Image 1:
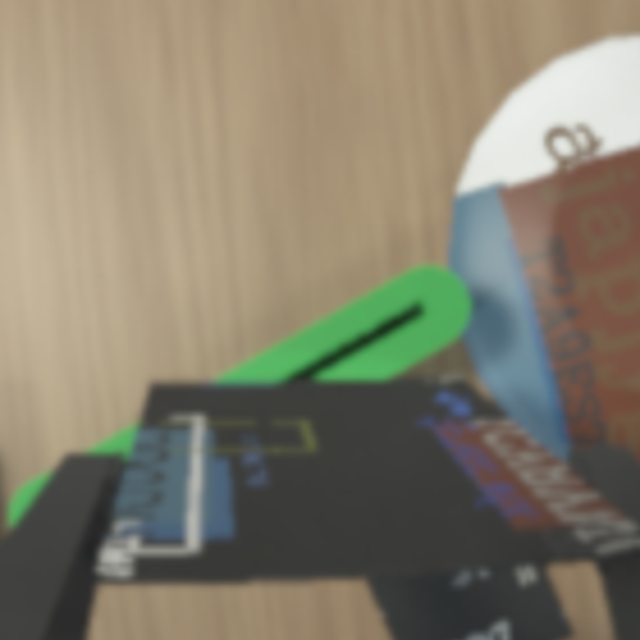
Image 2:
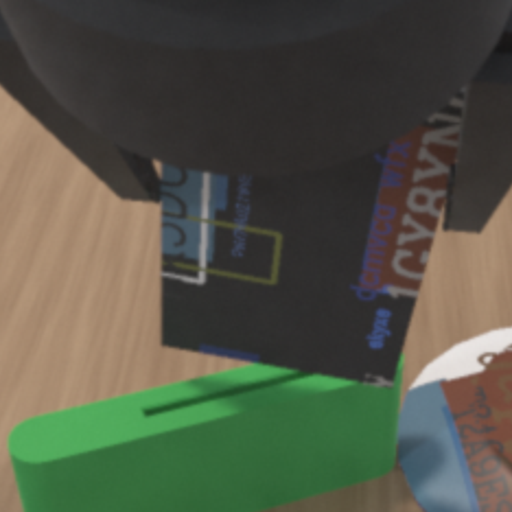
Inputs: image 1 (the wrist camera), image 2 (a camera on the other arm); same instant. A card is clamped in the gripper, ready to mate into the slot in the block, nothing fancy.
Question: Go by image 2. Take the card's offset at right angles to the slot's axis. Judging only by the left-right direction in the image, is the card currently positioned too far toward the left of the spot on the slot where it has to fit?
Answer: No
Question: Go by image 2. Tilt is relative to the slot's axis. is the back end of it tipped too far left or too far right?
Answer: right
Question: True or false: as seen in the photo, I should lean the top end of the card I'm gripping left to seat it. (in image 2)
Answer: True
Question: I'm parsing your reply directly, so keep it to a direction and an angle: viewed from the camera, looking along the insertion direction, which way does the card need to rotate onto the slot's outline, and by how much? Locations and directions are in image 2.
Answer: counterclockwise 29°
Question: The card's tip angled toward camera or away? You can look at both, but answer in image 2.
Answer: away
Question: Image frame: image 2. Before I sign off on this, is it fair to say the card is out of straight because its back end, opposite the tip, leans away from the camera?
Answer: No
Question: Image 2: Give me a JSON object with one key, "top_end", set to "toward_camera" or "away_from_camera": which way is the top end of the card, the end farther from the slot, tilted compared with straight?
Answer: {"top_end": "toward_camera"}
